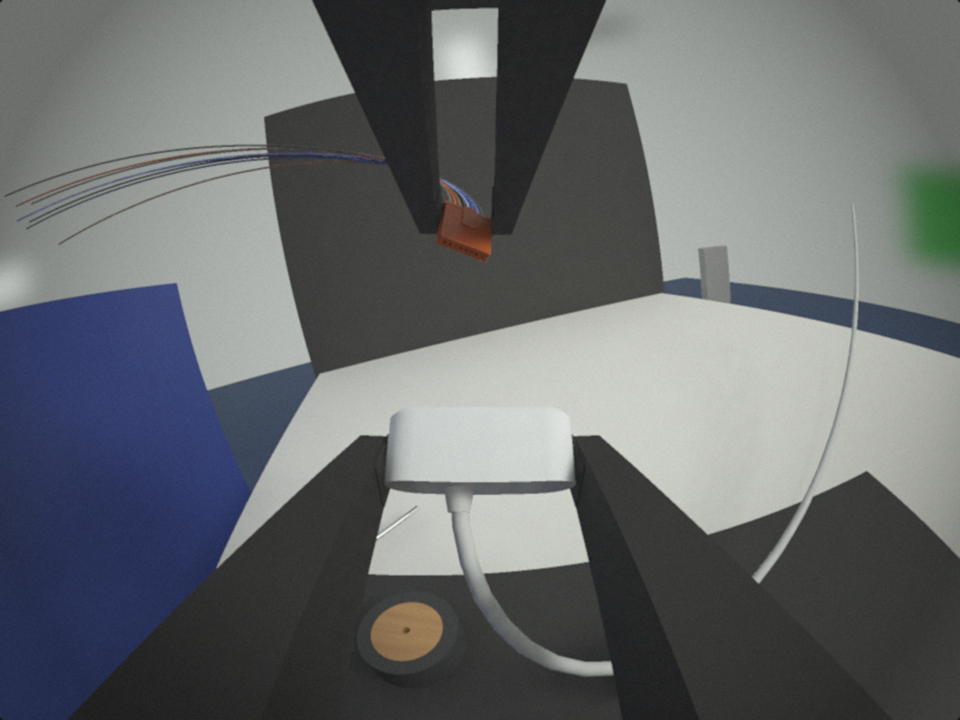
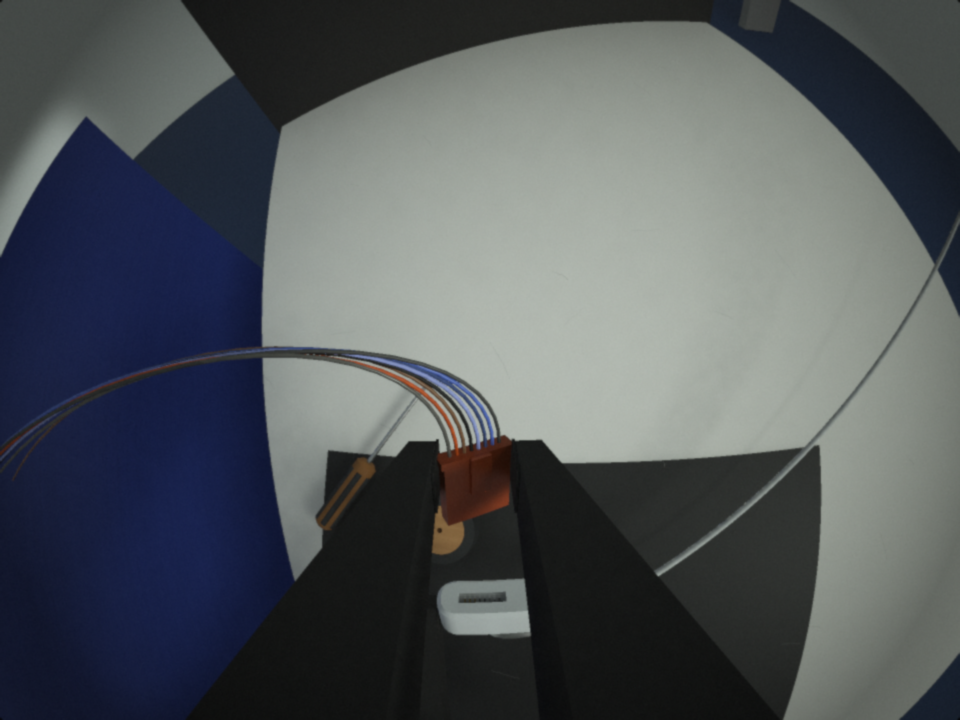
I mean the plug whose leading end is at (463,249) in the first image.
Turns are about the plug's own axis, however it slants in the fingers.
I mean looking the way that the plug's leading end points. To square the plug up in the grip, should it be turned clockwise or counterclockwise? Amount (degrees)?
clockwise, 27 degrees

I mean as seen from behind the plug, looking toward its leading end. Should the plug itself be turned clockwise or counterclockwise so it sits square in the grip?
clockwise
